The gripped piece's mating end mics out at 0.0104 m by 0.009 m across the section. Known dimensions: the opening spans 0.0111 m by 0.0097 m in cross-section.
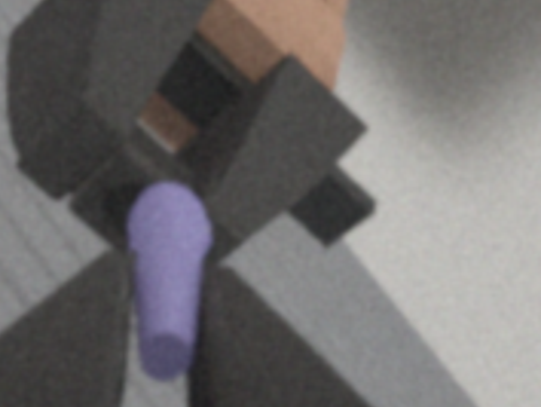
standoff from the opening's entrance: 13.7 mm
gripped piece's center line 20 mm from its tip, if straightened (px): (166, 266)
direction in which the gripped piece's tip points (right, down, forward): [-0.06, -0.32, 0.94]
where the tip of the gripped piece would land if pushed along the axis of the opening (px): (168, 182)
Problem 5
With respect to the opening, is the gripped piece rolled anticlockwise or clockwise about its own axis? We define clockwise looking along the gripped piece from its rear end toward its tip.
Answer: anticlockwise
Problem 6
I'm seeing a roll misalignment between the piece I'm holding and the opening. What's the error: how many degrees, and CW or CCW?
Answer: 19° CCW
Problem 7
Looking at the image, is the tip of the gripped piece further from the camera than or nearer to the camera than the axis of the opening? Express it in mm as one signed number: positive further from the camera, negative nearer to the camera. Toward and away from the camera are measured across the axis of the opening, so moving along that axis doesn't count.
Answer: -5.5
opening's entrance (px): (131, 213)
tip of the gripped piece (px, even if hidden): (167, 212)
